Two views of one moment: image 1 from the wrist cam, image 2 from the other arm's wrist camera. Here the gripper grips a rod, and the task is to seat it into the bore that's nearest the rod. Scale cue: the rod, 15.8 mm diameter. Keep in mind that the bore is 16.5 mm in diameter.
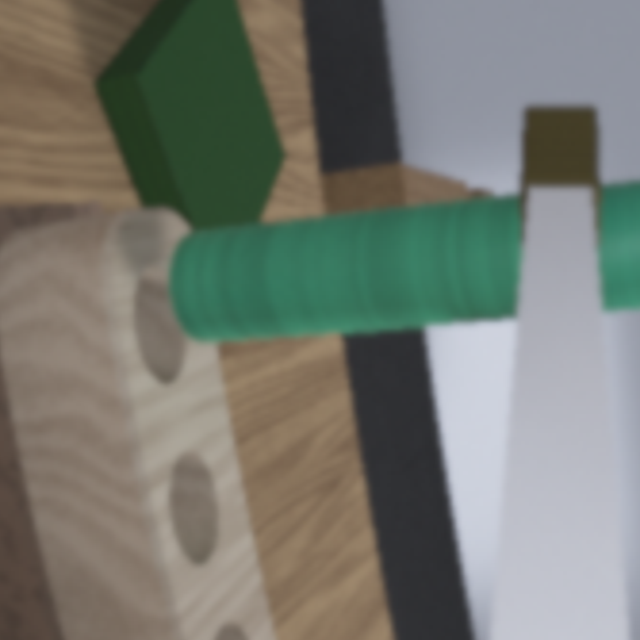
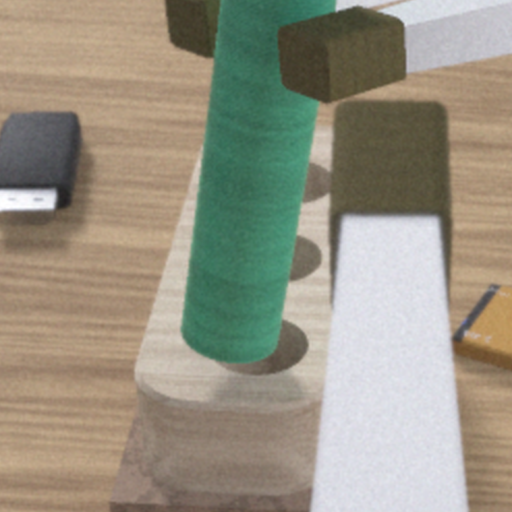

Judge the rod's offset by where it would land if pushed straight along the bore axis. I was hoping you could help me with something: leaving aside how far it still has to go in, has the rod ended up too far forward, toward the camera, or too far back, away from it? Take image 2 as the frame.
forward

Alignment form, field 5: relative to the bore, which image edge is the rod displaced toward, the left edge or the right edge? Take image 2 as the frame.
Left edge

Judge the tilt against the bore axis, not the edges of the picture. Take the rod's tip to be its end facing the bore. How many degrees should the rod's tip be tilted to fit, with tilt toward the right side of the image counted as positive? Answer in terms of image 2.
10°

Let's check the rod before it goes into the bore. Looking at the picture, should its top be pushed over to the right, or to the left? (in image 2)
Left

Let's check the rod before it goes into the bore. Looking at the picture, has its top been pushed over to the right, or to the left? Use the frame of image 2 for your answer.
Right
